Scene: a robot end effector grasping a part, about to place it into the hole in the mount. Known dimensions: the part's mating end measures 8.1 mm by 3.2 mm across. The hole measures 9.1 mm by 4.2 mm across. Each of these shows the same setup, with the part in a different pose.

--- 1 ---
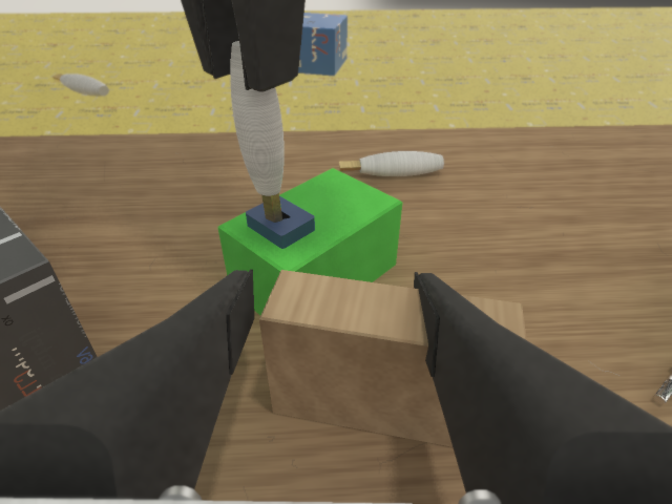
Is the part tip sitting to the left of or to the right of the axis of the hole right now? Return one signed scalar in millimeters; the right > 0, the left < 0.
-2.8
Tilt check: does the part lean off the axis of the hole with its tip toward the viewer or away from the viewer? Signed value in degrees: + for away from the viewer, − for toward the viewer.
-4
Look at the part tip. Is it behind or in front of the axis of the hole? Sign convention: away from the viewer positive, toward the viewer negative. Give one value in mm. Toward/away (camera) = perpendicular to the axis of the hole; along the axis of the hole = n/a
-3.3
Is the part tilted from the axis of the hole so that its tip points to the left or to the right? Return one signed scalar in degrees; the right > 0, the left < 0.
2
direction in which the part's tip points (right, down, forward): [0.05, 0.81, 0.59]

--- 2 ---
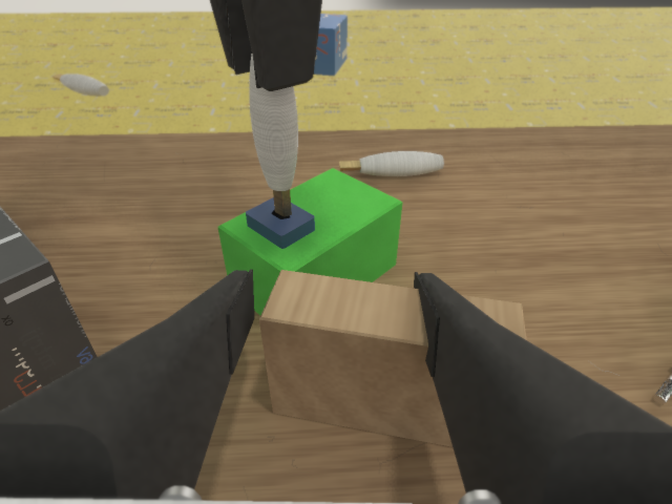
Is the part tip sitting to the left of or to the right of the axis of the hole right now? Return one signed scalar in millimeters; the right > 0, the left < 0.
1.0
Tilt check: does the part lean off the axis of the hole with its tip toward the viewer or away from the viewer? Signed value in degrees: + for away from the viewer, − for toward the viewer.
0
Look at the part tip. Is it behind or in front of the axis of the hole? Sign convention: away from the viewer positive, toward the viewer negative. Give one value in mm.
0.9
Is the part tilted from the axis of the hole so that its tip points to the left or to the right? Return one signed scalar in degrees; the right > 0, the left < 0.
0
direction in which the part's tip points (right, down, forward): [0.00, 0.77, 0.63]

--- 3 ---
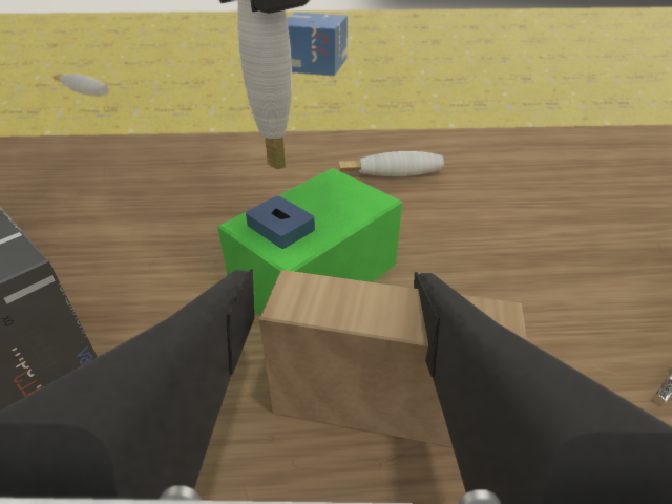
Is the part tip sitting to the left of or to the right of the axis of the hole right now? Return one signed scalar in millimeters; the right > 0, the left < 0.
0.0
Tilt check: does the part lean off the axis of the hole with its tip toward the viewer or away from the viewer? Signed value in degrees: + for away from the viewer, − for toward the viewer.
0
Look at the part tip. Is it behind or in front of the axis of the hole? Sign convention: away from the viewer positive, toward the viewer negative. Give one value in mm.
0.0
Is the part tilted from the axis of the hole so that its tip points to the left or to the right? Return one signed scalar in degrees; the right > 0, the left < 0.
0
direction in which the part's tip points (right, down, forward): [0.00, 0.77, 0.63]

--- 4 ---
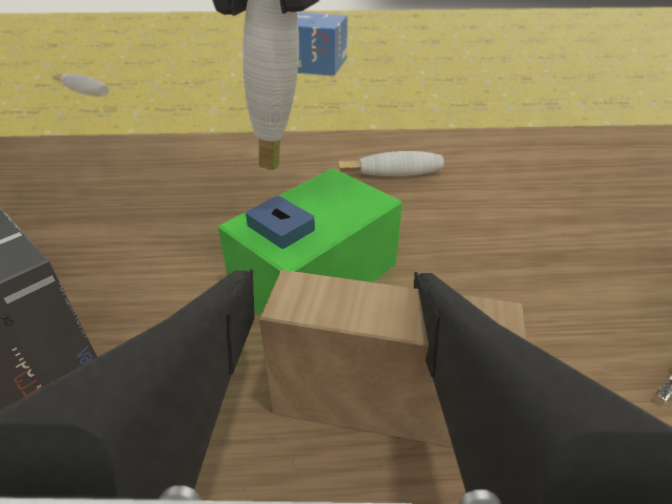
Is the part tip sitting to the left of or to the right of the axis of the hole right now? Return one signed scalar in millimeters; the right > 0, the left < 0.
-3.0
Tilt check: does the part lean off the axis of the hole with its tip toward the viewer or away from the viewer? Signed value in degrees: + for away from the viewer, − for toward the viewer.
3
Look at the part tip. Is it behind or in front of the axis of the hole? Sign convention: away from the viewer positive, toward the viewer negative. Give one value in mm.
0.6
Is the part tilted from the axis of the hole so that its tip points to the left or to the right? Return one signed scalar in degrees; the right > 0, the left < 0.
-7
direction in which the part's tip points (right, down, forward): [-0.12, 0.75, 0.66]

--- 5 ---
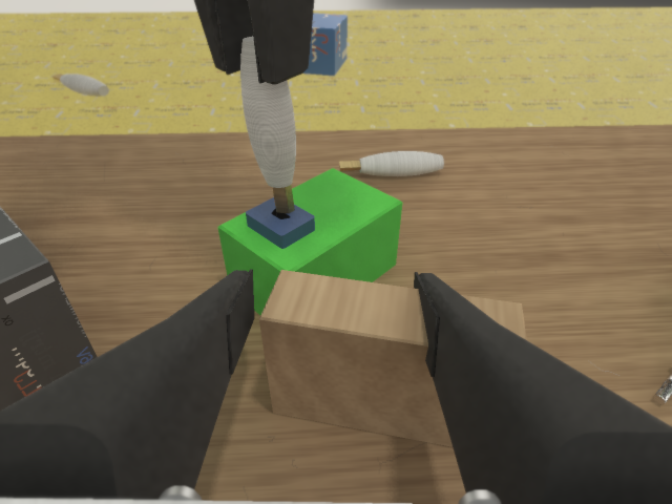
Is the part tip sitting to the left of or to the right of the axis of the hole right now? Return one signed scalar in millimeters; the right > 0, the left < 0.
1.8
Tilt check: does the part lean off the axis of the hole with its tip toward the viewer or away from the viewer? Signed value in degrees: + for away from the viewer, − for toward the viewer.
-4
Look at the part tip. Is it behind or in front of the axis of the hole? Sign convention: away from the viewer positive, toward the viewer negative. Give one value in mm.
1.4
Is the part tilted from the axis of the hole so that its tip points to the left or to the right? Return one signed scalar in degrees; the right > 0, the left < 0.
4
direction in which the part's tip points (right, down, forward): [0.07, 0.80, 0.59]

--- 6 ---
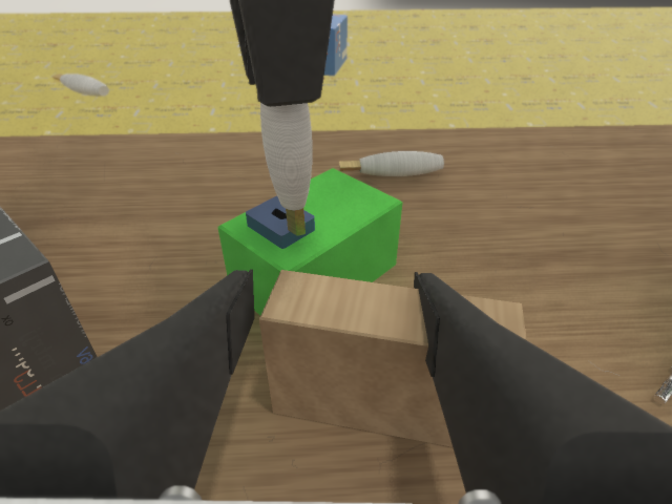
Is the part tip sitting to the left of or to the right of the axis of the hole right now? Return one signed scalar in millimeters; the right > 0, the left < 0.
5.5
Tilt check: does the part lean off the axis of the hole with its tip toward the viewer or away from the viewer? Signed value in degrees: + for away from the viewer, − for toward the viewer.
1
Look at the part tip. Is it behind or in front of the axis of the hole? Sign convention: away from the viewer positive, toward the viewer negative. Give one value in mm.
-12.4
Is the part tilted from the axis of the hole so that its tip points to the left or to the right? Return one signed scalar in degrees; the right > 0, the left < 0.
1
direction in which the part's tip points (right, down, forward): [0.02, 0.76, 0.65]

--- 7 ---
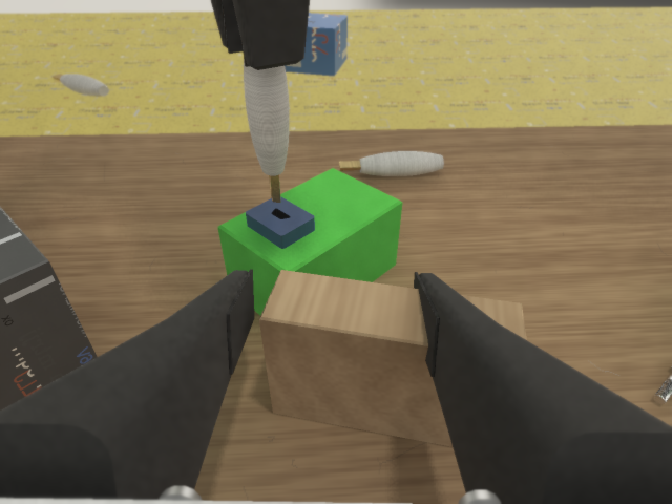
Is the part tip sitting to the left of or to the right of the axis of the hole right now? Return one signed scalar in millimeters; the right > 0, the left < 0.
-1.0
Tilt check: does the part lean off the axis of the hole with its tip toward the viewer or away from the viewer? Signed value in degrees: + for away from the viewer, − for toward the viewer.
0
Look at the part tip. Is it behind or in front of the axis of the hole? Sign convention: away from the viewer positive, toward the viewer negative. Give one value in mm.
2.8
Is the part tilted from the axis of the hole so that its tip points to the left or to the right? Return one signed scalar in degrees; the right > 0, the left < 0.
0
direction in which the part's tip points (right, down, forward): [-0.01, 0.77, 0.64]

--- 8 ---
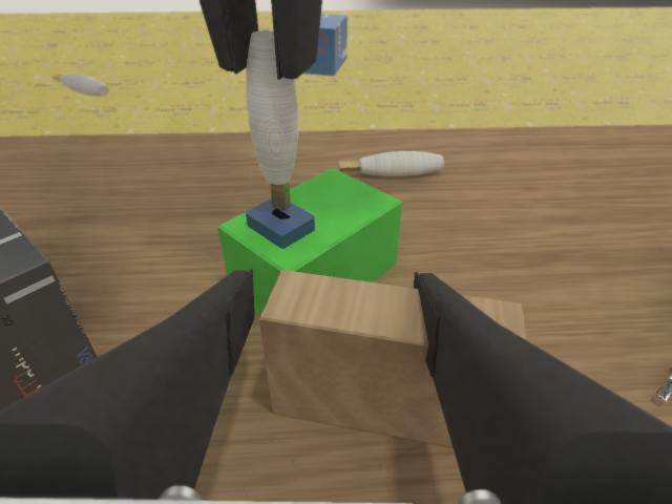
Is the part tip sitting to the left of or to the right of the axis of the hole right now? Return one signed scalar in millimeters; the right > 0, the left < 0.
0.3
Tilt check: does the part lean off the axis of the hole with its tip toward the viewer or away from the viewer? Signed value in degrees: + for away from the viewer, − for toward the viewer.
0
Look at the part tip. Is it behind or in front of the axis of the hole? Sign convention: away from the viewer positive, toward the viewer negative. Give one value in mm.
1.6
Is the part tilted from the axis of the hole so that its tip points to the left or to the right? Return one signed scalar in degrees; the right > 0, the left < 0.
-1
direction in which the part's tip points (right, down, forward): [-0.01, 0.77, 0.63]
